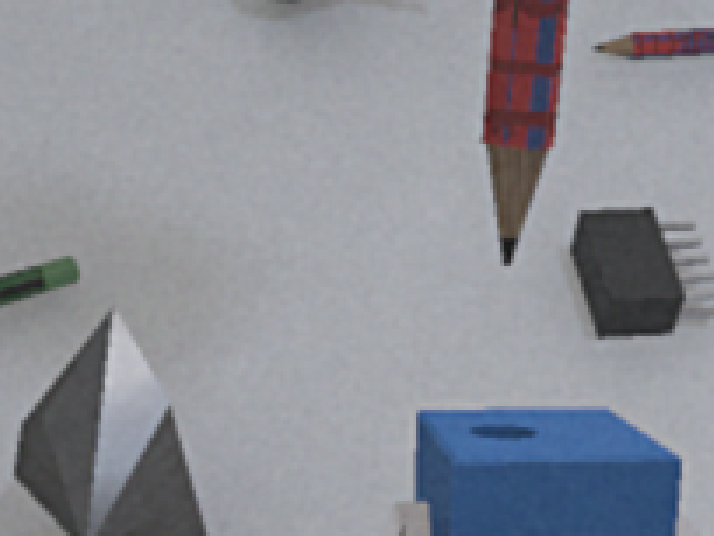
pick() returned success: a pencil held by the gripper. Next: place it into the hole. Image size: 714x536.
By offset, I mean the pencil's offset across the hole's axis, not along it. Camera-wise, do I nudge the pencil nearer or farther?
farther

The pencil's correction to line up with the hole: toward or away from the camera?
Away

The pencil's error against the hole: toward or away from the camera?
Toward

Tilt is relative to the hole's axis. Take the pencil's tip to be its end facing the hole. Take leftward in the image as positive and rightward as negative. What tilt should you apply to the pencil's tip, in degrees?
-3°

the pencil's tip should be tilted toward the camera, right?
yes

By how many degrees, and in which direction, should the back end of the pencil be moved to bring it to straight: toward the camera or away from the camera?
5°, away from the camera

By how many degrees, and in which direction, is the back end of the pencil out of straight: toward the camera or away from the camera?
5°, toward the camera
